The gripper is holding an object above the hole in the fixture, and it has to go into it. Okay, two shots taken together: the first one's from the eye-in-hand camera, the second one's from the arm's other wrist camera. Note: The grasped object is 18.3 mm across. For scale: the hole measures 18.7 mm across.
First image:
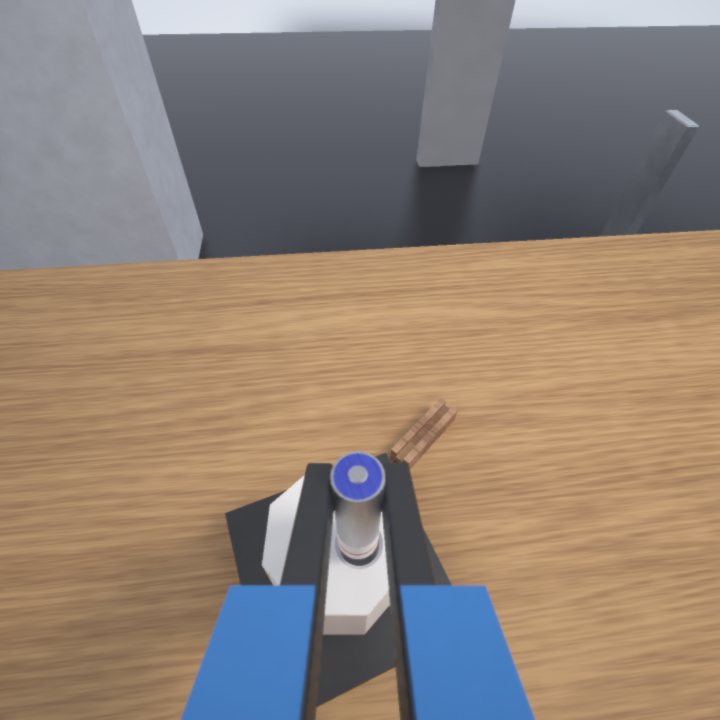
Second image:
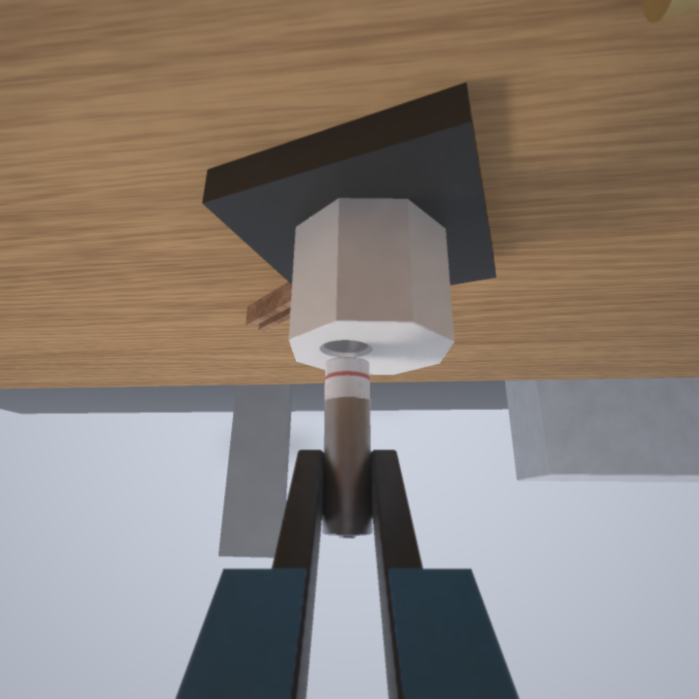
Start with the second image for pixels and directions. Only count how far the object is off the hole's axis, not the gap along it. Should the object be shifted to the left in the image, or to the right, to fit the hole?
It should be shifted to the left.
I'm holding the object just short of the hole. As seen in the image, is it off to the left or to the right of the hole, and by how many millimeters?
To the right, 1 mm
